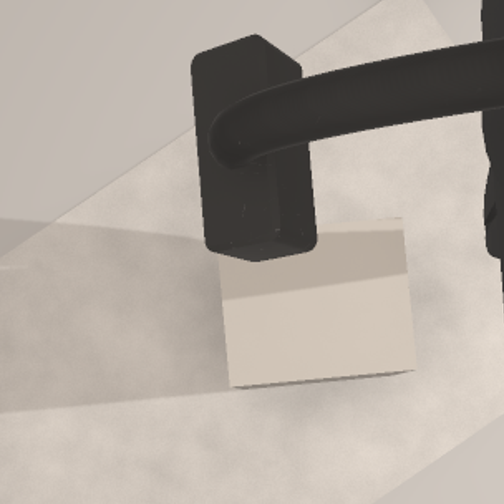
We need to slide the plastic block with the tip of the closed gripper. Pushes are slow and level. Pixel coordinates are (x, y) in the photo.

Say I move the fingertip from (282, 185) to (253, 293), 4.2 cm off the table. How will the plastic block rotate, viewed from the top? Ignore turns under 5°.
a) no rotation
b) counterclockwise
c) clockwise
b
